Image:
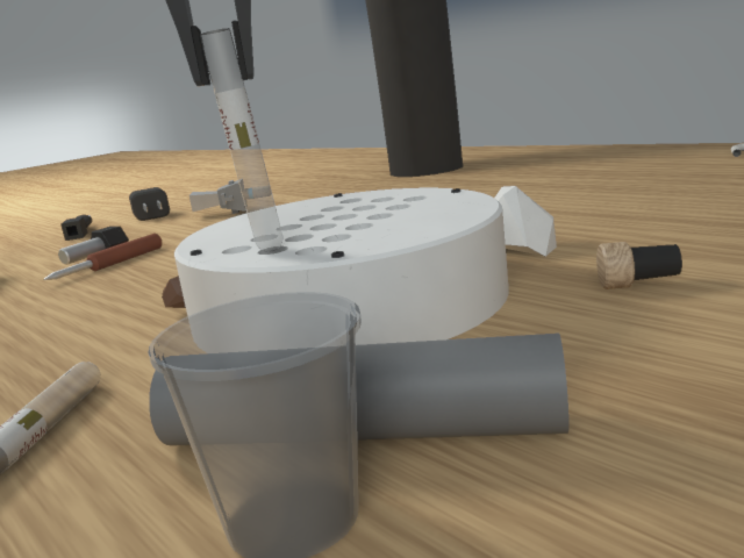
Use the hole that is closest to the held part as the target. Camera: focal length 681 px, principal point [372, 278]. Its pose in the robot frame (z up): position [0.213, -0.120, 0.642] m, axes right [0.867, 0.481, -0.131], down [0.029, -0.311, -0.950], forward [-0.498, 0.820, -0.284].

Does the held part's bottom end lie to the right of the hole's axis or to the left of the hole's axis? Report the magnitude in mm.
left, 0.3 mm
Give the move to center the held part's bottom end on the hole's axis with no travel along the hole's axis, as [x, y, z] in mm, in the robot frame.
[-1.1, 1.8, 0.0]
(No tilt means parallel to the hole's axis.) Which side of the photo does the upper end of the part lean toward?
The left.
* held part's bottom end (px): [272, 251]
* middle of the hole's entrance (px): [272, 250]
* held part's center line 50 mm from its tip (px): [238, 124]
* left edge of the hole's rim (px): [257, 252]
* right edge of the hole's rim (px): [288, 247]
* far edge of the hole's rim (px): [272, 246]
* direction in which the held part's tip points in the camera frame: [0.21, 0.93, 0.29]
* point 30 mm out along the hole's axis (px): [259, 175]
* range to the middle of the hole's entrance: 27.4 cm
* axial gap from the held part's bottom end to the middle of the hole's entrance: 0.2 mm
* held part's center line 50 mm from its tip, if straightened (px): [249, 122]
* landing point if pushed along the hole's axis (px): [272, 251]
